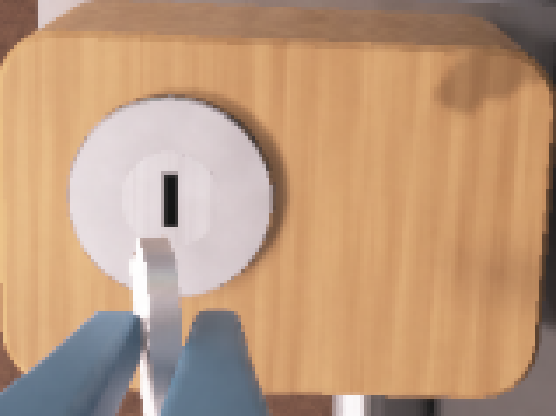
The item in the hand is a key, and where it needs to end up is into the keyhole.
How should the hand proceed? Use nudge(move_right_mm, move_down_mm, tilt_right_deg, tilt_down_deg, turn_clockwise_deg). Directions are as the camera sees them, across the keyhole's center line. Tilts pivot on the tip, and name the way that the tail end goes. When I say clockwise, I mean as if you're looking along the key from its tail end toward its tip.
nudge(-0.1, 0.0, -10, 3, 3)
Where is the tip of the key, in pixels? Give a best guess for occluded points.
(140, 279)
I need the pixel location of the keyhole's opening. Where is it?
(170, 200)
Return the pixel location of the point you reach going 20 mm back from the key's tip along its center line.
(153, 321)
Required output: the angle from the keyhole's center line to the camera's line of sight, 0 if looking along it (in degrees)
13
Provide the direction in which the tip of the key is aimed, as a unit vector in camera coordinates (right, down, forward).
[-0.21, -0.22, 0.95]
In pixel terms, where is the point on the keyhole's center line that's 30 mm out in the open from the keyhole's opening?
(149, 253)
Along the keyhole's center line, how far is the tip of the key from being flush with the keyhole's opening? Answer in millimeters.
Unclear when looking along the axis: roughly 32 to 55 mm. A look from the side would settle it.
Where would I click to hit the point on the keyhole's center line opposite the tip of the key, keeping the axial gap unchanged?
(139, 279)
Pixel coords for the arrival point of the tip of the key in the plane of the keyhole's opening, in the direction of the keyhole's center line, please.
(171, 200)
